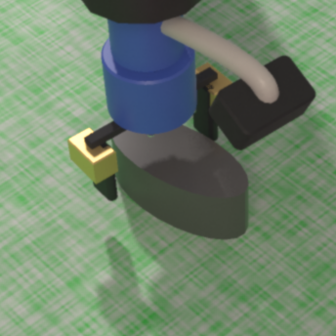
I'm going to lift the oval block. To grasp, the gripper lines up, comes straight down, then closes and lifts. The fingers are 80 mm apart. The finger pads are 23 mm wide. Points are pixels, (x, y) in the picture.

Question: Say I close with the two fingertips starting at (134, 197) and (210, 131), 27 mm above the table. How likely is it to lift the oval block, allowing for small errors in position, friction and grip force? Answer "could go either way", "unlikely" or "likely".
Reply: likely
